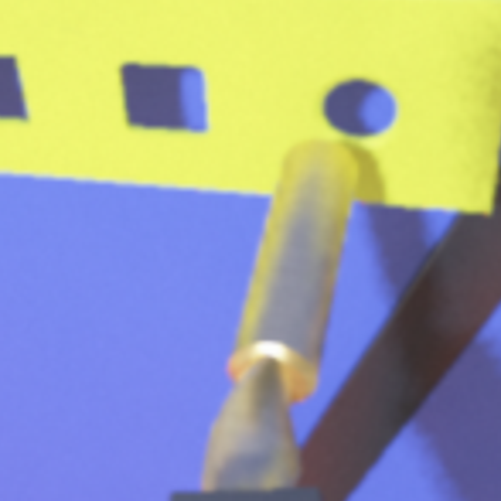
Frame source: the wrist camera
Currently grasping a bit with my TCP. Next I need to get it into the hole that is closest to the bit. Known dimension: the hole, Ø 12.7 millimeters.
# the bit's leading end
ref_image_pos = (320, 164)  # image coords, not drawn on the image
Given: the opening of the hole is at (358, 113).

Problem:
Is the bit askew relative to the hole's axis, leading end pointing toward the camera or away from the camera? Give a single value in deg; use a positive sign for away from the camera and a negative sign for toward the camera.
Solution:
0

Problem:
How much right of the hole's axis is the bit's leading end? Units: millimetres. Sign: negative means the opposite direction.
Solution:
-4

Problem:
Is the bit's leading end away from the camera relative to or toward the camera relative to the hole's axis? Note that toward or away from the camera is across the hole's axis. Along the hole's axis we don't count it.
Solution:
away

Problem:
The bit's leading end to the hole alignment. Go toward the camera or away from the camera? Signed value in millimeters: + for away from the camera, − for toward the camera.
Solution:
-2

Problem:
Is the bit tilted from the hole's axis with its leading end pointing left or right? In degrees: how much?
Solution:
0°

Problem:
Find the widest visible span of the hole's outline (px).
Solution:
76 px

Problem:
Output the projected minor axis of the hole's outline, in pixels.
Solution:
61 px

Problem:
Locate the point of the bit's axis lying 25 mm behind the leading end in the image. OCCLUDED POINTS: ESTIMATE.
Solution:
(296, 269)

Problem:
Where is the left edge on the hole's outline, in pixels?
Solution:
(321, 106)

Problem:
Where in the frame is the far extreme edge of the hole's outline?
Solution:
(352, 142)

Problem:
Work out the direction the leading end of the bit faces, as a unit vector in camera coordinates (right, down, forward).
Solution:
[0.25, -0.70, 0.67]

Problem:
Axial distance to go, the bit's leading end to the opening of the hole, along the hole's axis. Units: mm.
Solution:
12 mm

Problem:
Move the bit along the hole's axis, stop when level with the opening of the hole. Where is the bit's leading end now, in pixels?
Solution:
(331, 118)

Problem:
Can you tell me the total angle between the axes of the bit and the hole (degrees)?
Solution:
0°
